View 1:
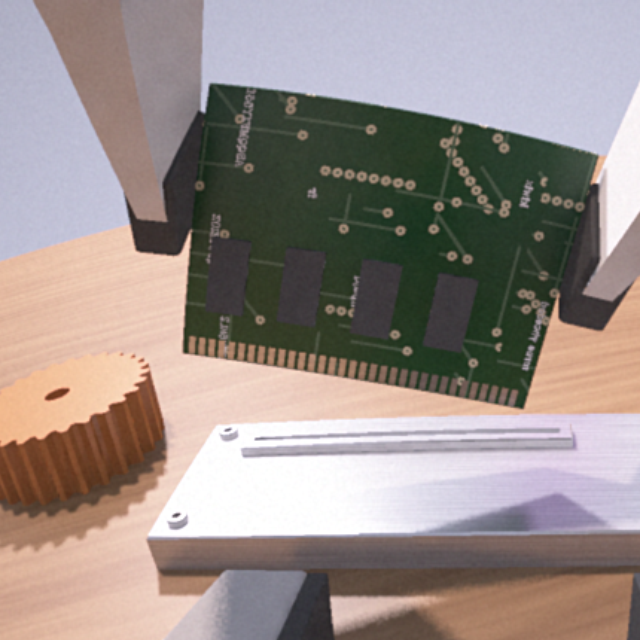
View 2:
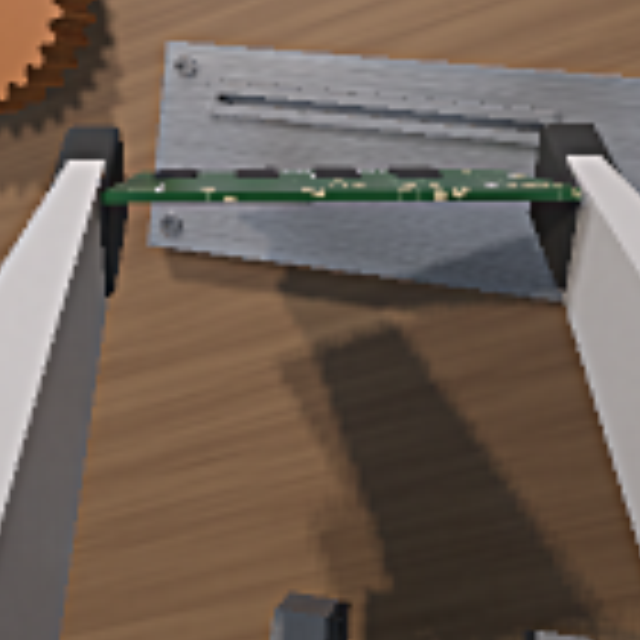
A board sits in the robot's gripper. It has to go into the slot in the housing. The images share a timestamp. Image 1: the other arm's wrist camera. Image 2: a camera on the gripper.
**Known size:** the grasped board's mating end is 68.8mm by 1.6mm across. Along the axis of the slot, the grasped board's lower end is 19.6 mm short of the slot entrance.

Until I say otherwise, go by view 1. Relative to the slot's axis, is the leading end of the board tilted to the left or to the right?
Left
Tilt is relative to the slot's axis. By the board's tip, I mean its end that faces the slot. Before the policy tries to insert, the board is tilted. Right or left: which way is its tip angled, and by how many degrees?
Left, 15.8 degrees
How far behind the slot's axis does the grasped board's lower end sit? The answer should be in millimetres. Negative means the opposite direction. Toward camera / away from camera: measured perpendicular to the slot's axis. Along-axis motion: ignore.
-10.8
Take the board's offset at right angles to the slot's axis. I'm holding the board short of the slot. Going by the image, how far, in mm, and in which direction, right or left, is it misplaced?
8.7 mm, left
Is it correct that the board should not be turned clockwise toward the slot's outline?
No
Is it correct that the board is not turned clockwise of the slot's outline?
Yes
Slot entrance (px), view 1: (402, 433)
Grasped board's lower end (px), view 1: (353, 378)
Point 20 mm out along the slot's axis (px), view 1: (392, 350)
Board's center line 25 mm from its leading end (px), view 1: (375, 256)
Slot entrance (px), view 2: (373, 112)
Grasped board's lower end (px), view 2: (320, 174)
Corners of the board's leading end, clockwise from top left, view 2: (149, 171), (490, 168), (490, 177), (149, 179)
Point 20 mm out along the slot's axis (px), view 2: (356, 113)
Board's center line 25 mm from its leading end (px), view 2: (329, 183)
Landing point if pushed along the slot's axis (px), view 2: (340, 168)
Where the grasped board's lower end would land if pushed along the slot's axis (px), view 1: (365, 463)
